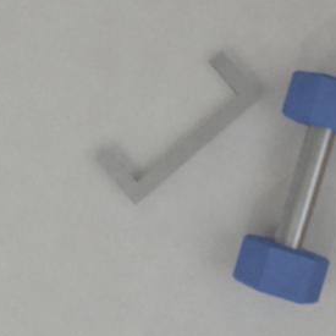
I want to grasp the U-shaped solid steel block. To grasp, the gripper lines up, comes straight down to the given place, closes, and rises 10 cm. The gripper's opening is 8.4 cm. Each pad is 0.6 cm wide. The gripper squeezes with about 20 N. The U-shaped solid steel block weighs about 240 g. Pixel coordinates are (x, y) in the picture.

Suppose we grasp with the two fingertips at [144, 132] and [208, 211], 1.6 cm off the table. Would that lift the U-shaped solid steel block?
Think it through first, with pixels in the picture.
Way in: clear.
Between the pads: nothing. They close 0.6 cm short of it.
Answer: No
